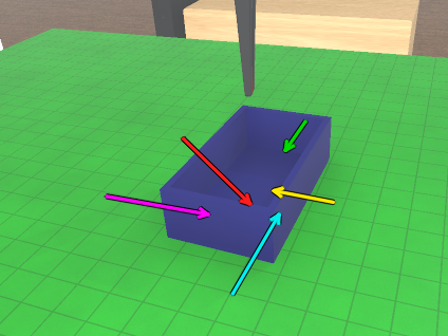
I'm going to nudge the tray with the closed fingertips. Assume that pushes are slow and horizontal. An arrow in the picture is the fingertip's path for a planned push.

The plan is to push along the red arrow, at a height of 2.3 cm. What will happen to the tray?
It slides, and turns counterclockwise by about 35° (seen from above).
